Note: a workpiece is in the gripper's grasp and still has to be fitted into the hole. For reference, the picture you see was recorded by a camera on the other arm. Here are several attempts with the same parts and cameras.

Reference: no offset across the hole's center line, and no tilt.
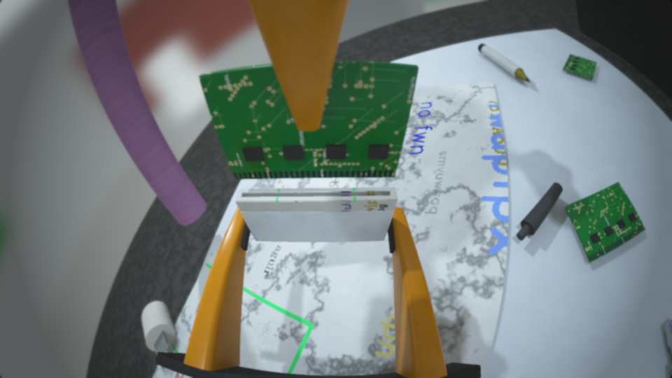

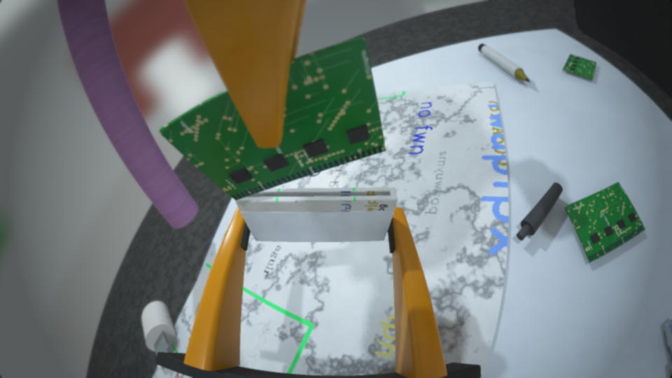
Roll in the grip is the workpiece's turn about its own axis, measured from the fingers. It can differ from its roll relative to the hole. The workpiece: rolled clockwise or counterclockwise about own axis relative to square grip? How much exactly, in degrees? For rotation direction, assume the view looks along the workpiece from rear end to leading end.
counterclockwise, 7°

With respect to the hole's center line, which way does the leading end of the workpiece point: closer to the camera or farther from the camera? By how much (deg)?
farther, 8°

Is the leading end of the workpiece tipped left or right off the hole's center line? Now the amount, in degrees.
right, 17°

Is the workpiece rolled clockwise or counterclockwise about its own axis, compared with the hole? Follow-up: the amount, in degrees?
counterclockwise, 9°

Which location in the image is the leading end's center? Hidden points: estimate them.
[305, 175]

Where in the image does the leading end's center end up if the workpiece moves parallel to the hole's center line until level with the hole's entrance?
[307, 194]

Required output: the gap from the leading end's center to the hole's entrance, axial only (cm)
1.1 cm
